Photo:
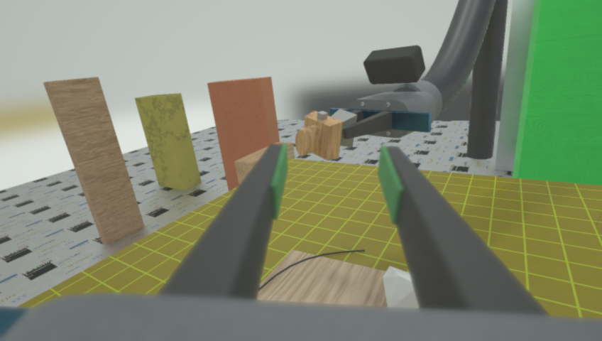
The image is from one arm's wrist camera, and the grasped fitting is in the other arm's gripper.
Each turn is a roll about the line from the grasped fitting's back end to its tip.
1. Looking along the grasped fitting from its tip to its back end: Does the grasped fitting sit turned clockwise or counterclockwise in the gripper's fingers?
Clockwise
